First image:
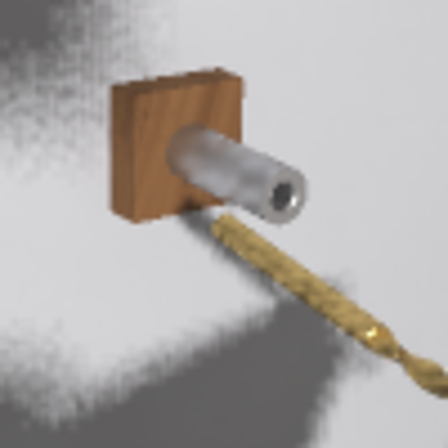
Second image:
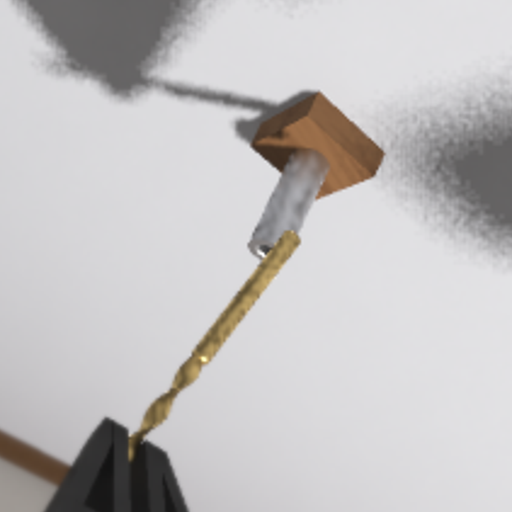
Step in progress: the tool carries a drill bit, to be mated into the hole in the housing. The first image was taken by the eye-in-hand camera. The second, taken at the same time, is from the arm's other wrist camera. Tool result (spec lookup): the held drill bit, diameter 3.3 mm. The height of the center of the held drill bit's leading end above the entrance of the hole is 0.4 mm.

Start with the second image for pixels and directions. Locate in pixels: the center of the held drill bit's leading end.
[293, 236]

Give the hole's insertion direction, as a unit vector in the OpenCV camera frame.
[0.43, -0.87, 0.24]

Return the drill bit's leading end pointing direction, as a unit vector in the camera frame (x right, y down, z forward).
[0.59, -0.77, 0.25]

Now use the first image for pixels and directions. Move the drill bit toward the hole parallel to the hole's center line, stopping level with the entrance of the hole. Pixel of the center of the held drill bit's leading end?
[219, 223]

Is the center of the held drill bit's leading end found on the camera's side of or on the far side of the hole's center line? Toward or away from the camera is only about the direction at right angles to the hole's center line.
camera's side

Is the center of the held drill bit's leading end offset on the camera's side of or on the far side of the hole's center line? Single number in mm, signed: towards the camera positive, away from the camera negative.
7.4

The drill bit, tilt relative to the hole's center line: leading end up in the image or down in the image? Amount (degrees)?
6.8 degrees up

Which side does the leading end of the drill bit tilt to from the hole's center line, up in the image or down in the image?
up

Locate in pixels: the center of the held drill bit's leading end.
[221, 224]

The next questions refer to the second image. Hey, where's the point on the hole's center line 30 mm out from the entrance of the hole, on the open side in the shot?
[195, 400]

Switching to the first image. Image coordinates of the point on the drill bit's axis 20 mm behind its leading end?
[335, 307]

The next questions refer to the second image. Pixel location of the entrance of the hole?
[266, 251]

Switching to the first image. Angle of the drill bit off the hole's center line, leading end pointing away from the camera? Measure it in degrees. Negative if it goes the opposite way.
-8.6

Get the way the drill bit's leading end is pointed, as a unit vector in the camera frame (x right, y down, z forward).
[-0.67, -0.53, 0.52]

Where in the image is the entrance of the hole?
[284, 196]

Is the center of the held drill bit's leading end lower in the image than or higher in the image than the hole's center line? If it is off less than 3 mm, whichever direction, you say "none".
lower

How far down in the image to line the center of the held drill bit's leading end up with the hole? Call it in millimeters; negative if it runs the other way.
-6.3

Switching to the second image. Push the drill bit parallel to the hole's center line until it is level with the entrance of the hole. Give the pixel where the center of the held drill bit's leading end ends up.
[294, 234]
